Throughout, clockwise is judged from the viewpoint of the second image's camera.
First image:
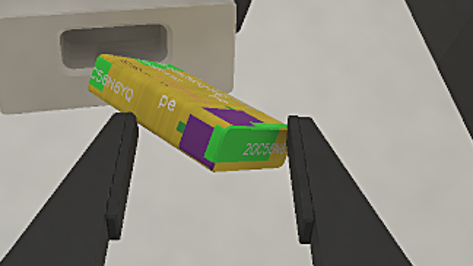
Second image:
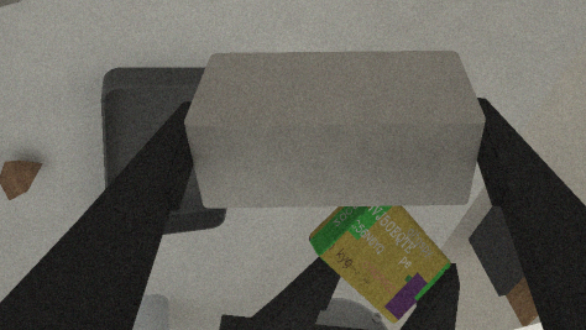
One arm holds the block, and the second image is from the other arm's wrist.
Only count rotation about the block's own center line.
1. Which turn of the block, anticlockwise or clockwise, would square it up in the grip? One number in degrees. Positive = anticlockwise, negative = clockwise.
-26.9
